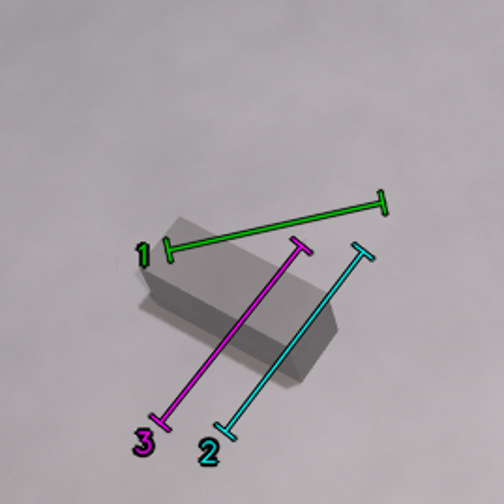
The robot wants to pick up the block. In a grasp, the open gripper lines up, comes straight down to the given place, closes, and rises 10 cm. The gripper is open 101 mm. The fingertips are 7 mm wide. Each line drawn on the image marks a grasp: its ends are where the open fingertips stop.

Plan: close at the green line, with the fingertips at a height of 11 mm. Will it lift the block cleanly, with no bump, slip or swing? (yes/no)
no
